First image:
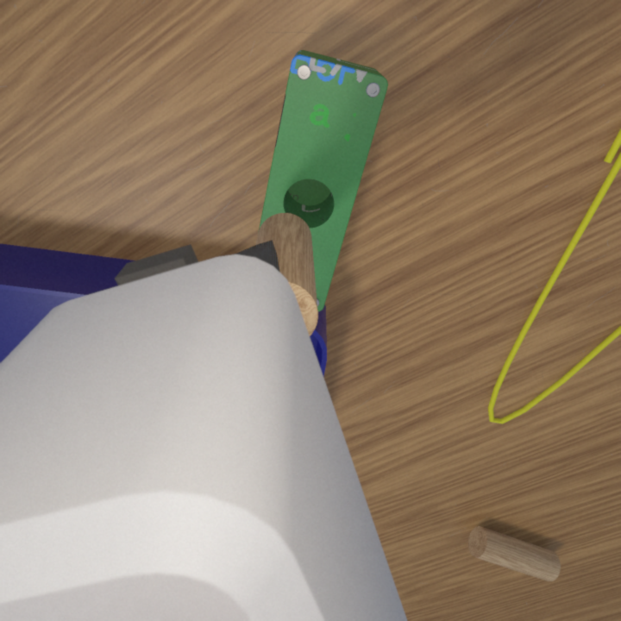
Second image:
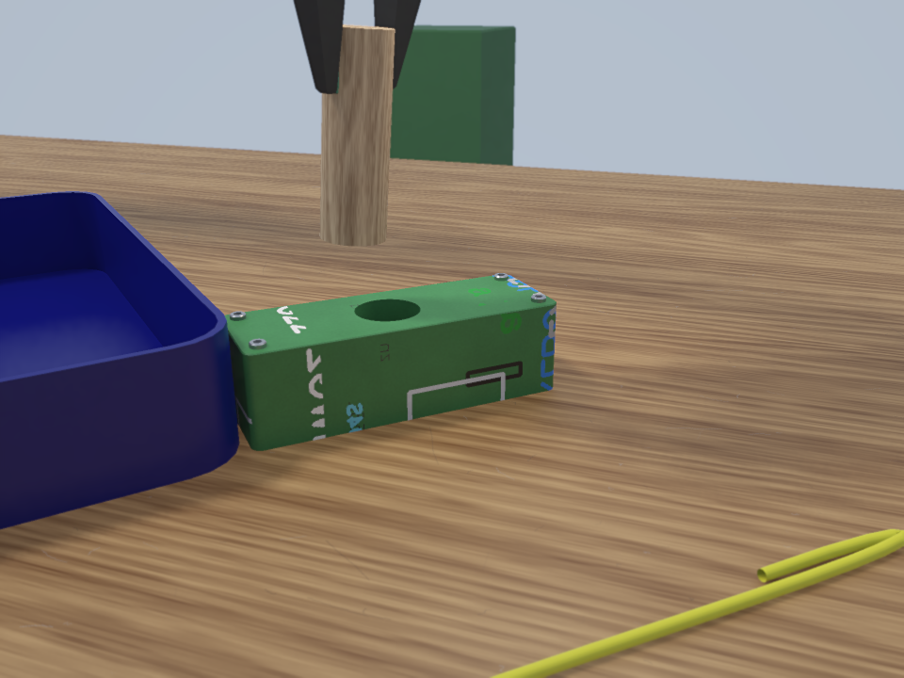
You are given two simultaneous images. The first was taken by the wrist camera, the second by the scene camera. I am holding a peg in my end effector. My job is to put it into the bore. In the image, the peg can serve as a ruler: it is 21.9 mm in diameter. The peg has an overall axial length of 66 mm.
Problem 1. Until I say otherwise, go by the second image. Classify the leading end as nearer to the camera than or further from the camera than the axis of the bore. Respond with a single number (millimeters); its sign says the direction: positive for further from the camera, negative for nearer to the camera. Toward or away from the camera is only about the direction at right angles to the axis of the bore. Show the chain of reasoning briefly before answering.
The second image: leading end at (353, 237), bore at (387, 309)
The first image: leading end at (284, 239), bore at (308, 204)
Let g be the gap along the axis, d the offset away from the second image's camera, and s the offset to the right in the second image
s ≈ -10.4 mm
In the second image it looks 24.3 mm out along the axis: 0.94 g + 0.34 d + 0.01 s = 24.3
In the first image it looks -9.0 mm across the axis (right is positive): -0.87 d + 0.5 s = -9.0
Solving: g = 24.4 mm, d = 4.4 mm
Answer: 4.4
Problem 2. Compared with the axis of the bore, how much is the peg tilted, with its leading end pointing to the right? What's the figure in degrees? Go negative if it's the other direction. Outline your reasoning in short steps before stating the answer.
Leading end at (353, 237)
50 mm back along its center line: (357, 80)
If it were straight, that would be at (346, 80)
The difference has a component of 11.4 px to the right
At about 3.24 px/mm, that's 11.4 / 3.24 = 3.5 mm
Its back end leans asin(3.5 / 50) = 4° that way, so its leading end points to the left
Answer: -4
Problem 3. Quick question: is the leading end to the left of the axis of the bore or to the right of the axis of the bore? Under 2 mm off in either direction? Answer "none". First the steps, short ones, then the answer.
Leading end at (353, 237), bore at (387, 309)
Gap along the axis ≈ 24.3 mm
Pushed straight in, it lands at (356, 306)
Its miss has a component of 30.9 px to the left
Scale that way ≈ 2.96 px/mm
Offset = 30.9 / 2.96 = 10.4 mm
Answer: left
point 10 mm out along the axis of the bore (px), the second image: (386, 281)
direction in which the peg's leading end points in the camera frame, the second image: [-0.07, 0.93, 0.36]
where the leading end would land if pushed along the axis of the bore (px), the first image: (287, 218)
